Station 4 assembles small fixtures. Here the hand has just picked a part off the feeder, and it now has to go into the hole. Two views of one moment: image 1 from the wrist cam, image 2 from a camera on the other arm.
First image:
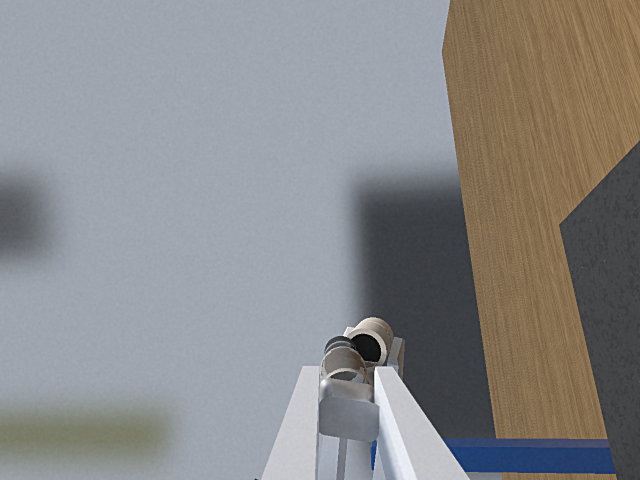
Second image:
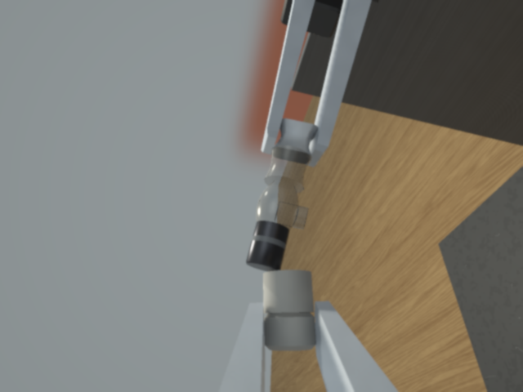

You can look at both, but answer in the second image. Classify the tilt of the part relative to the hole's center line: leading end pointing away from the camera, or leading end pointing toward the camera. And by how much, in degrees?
Toward, 2°

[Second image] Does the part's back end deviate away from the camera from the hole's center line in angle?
Yes

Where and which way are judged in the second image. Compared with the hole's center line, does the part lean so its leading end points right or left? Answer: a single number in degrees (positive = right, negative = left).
-16

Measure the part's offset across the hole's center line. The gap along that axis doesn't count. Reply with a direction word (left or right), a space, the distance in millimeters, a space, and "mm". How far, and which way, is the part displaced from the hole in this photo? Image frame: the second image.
left 8 mm

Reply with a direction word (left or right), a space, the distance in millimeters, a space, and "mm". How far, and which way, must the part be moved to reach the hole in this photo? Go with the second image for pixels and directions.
right 8 mm

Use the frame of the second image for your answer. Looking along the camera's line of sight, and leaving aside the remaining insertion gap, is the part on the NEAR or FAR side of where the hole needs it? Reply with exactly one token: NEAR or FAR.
NEAR

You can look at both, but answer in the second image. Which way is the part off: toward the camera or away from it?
Toward the camera, 2 mm.
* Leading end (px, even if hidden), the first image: (340, 351)
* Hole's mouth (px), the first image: (364, 350)
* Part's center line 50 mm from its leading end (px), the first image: (347, 407)
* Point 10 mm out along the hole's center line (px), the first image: (358, 358)
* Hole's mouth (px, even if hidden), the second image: (287, 273)
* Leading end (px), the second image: (262, 267)
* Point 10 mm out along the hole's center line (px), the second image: (285, 244)
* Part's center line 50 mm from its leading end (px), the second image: (294, 142)
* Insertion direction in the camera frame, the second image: [0.02, 0.94, -0.33]
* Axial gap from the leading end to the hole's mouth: 2 mm
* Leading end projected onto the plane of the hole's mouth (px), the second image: (262, 273)
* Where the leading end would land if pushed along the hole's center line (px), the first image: (341, 350)
